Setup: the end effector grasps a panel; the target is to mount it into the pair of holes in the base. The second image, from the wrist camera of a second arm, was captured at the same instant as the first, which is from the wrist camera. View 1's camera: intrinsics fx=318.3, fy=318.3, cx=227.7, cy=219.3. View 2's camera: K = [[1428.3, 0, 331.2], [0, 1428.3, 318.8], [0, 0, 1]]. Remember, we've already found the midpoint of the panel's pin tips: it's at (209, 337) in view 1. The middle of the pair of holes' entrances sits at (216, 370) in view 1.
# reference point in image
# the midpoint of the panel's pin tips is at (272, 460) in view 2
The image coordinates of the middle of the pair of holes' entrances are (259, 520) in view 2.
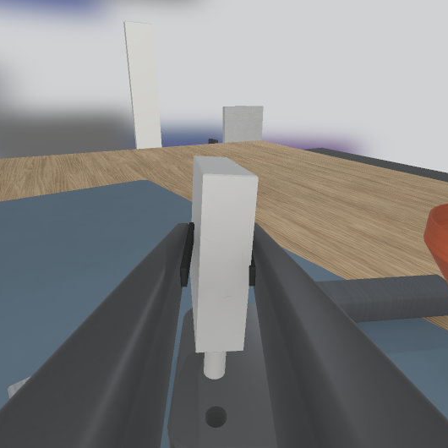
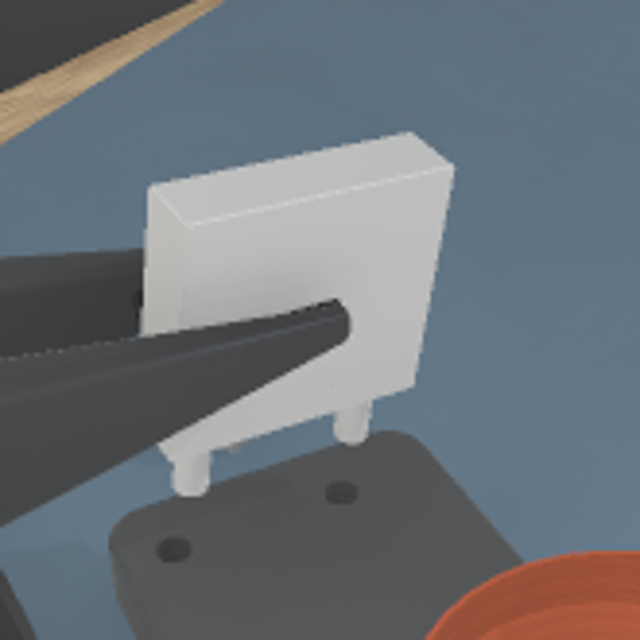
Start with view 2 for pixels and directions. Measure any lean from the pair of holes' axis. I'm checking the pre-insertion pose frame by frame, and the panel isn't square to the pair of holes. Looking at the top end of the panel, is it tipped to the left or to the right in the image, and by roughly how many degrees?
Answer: To the right, about 7.0°
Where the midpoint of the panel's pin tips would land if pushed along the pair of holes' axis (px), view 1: (209, 361)
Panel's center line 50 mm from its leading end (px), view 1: (215, 213)
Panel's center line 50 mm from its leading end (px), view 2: (297, 255)
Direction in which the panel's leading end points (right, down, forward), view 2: [-0.12, 0.81, 0.57]
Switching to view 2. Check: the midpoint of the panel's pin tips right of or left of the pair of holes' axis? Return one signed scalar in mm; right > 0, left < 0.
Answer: 3.2
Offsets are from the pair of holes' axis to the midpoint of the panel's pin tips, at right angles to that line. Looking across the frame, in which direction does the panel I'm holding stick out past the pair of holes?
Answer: To the right.
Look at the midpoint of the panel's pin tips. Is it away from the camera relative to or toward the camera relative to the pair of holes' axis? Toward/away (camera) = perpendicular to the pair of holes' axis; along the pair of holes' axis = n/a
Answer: Away
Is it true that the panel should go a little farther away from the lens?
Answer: No
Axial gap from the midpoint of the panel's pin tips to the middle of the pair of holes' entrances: 12.6 mm
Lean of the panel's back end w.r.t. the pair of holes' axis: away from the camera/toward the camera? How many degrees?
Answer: Toward, 0.7°
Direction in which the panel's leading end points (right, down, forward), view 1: [-0.06, 0.96, 0.27]
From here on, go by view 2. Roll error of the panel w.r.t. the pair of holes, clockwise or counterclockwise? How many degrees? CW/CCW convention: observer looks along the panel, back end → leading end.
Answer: Counterclockwise, 6.3°
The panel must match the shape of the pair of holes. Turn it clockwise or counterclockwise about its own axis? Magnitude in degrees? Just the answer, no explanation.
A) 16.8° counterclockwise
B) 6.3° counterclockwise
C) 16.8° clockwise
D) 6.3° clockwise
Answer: D
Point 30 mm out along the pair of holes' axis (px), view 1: (215, 307)
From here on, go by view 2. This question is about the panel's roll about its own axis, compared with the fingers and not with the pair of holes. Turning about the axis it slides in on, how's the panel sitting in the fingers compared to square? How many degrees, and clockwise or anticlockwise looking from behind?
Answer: 6.4 degrees anticlockwise
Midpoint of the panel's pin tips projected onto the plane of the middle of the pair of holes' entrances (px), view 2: (274, 506)
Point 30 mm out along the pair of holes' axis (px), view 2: (254, 406)
